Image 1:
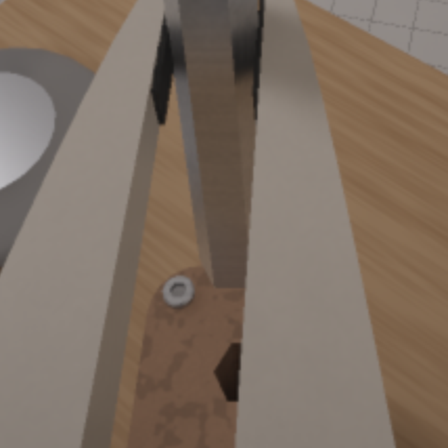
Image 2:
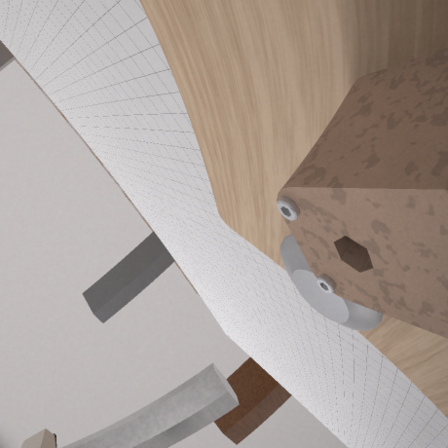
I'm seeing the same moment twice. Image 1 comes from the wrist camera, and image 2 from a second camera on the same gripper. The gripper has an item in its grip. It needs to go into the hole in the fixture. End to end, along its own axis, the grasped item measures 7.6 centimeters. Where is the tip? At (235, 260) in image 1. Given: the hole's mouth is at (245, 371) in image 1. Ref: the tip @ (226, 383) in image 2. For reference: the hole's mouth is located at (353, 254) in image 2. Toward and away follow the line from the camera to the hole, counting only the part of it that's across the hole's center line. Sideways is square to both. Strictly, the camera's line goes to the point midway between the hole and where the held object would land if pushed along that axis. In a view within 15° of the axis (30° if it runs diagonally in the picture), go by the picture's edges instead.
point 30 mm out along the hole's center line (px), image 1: (232, 297)
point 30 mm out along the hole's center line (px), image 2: (257, 371)
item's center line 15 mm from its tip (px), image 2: (160, 424)
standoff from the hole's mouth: 35.5 mm
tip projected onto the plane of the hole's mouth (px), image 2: (342, 250)
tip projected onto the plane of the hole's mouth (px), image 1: (250, 353)

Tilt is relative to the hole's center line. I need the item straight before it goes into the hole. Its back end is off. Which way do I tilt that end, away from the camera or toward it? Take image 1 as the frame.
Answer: Toward the camera.

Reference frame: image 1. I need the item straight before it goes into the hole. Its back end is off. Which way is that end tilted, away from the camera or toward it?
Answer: Away from the camera.

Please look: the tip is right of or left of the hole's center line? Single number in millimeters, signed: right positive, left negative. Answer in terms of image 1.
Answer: 1.3

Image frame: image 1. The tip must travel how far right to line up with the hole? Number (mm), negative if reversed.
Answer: -1.3

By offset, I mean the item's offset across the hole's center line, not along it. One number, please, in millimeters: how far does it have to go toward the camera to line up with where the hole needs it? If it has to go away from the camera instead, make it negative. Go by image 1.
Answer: +2.8 mm

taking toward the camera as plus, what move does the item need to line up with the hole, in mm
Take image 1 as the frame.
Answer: +2.8 mm

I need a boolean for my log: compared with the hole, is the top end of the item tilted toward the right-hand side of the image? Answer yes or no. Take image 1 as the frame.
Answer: yes

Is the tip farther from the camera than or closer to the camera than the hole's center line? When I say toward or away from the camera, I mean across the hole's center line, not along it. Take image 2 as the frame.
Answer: farther

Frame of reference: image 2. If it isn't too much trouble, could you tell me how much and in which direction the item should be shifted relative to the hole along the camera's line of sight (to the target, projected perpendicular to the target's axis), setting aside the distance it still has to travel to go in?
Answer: 1.5 mm toward the camera

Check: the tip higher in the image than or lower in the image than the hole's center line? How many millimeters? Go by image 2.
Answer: 2.7 mm higher

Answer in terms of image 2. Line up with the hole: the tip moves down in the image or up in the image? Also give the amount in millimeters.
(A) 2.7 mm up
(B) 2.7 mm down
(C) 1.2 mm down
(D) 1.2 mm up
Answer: B
